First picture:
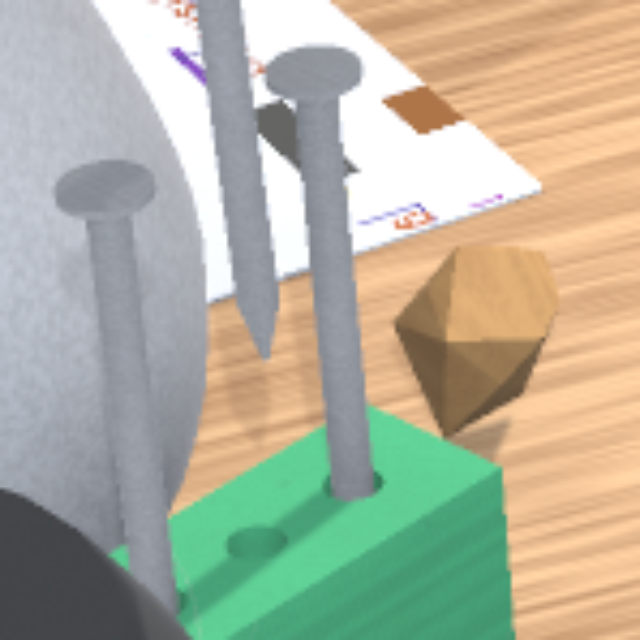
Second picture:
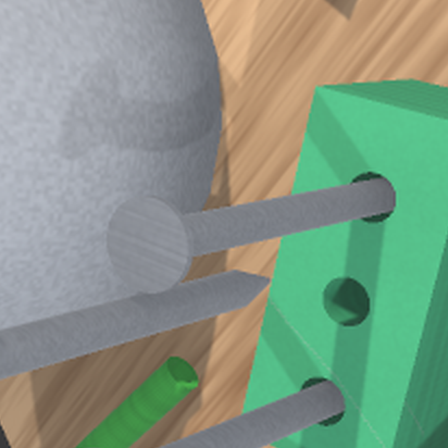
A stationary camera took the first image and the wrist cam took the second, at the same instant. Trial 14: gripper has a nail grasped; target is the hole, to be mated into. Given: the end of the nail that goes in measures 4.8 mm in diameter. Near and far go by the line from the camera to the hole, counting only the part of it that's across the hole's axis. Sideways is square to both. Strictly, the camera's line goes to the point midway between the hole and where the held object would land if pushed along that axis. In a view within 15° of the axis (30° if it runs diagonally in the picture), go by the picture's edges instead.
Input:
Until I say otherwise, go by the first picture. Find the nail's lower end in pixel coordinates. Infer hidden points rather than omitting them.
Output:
(266,359)
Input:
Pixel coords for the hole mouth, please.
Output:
(255,543)
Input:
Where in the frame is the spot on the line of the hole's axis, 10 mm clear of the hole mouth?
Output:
(247,466)
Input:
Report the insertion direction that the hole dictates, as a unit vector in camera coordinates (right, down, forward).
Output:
[0.07, 0.75, 0.65]
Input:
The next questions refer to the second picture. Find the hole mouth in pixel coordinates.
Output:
(346,301)
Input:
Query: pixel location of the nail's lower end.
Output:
(268,280)
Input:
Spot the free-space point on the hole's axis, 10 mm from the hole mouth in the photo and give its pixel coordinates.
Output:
(310,313)
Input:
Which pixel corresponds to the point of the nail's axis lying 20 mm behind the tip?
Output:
(175,305)
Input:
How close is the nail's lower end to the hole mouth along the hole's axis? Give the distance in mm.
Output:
20 mm
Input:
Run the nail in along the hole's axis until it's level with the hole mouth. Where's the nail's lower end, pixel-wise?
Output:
(344,259)
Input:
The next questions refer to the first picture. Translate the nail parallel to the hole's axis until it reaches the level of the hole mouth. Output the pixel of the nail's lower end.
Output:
(282,515)
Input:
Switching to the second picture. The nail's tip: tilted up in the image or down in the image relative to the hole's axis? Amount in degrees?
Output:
0.1 degrees up
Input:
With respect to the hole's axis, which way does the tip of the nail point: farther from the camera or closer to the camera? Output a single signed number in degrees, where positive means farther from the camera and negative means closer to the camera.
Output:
-1.5
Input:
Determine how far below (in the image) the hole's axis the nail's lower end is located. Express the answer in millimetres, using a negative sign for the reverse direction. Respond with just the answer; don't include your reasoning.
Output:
-6
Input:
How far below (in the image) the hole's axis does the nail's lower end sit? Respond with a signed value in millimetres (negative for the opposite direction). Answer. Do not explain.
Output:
-6
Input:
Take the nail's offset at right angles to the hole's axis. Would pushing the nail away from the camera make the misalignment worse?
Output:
No
